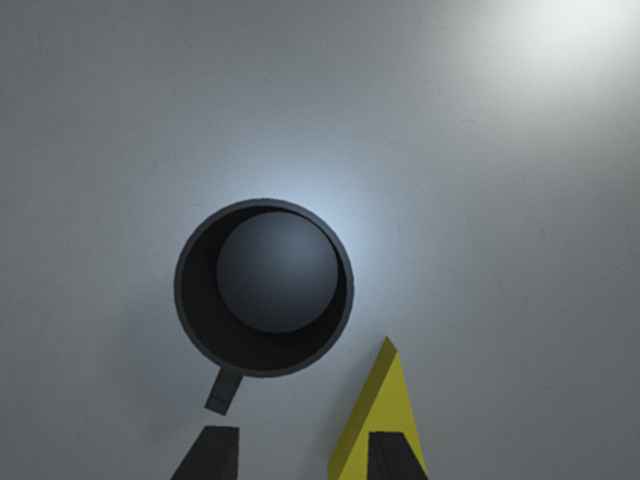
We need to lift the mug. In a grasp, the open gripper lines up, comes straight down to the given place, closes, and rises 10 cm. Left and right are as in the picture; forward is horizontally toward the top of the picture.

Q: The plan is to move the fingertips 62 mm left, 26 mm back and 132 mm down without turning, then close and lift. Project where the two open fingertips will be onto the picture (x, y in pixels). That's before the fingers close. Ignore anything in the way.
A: (170, 386) and (236, 388)

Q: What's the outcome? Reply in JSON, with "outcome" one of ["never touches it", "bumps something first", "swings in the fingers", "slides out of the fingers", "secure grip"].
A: {"outcome": "bumps something first"}

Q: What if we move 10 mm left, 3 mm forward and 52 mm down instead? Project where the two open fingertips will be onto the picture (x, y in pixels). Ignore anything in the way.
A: (236, 384) and (329, 387)

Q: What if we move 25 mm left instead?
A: (156, 452) and (285, 456)
